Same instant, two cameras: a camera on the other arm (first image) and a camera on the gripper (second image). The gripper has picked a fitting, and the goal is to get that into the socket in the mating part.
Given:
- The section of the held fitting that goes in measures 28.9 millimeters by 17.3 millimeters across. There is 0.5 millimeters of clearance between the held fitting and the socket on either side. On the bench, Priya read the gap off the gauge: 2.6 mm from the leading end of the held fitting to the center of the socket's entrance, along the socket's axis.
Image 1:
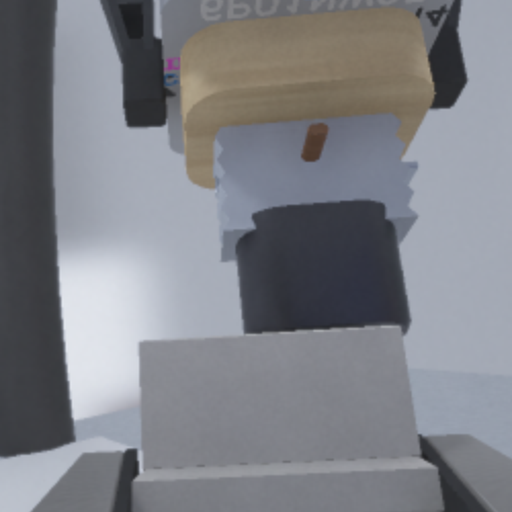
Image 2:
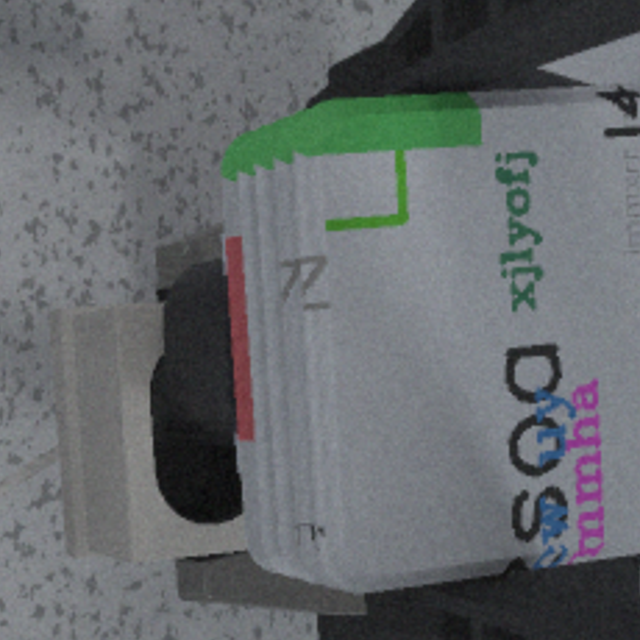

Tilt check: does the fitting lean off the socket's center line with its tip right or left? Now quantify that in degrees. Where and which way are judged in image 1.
1 deg right
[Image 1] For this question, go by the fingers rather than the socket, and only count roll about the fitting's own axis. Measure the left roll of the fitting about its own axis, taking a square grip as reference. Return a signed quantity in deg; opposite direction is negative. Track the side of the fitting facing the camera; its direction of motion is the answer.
0
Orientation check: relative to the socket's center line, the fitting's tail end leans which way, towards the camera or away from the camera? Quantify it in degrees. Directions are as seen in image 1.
1 deg towards
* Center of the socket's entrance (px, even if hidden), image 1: (260, 358)
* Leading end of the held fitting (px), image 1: (327, 339)
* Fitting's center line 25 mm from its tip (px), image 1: (310, 211)
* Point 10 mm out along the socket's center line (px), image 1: (256, 305)
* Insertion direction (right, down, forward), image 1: [0.04, 0.95, -0.30]
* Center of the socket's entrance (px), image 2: (208, 428)
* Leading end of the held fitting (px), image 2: (213, 354)
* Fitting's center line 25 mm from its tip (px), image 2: (293, 348)
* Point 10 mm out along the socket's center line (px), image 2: (237, 429)
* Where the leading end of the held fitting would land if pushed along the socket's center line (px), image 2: (206, 354)
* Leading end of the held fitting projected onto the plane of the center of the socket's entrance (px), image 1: (328, 353)
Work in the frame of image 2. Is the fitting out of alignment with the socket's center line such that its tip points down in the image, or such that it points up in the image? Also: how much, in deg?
1 deg up
